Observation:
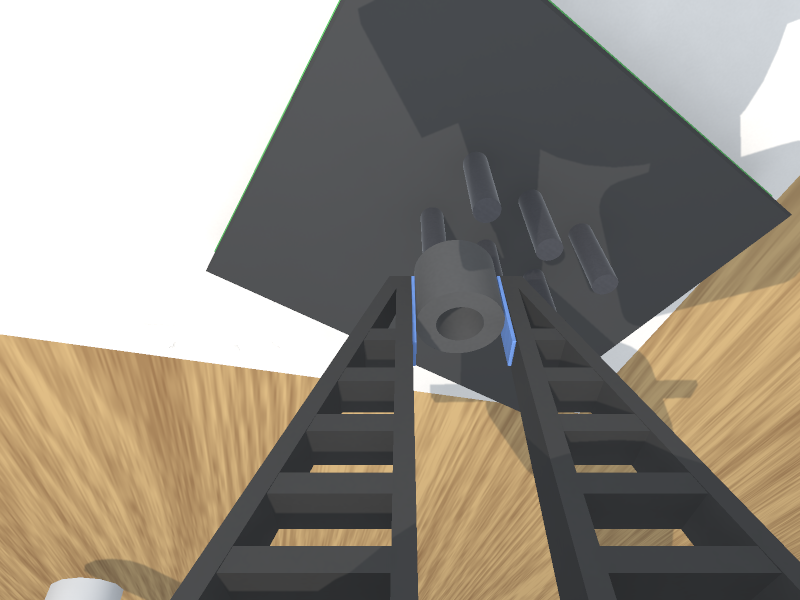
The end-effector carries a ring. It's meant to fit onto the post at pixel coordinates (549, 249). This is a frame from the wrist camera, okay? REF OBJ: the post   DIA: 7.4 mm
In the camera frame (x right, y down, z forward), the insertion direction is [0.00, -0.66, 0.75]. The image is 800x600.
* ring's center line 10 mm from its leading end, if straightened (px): (457, 301)
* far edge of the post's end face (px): (551, 260)
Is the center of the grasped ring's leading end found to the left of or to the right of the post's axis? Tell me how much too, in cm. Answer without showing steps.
2.29 cm left
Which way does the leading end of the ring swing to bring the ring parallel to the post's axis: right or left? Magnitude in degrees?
0.8 degrees left
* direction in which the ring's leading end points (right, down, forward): [0.00, -0.70, 0.72]
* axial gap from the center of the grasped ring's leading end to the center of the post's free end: 2.75 cm
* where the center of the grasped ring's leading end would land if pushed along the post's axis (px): (445, 205)
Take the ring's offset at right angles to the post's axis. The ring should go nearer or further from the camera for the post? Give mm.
Further, 22.7 mm.
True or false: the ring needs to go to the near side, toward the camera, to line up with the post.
False
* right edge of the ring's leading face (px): (492, 260)
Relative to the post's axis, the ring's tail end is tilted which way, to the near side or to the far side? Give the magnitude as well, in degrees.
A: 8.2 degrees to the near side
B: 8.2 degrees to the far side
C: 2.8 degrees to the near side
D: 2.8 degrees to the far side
D
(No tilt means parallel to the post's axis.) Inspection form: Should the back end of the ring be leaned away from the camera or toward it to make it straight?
The back end should be leaned 2.8° toward the camera.
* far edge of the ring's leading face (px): (463, 298)
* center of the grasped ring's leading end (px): (453, 271)
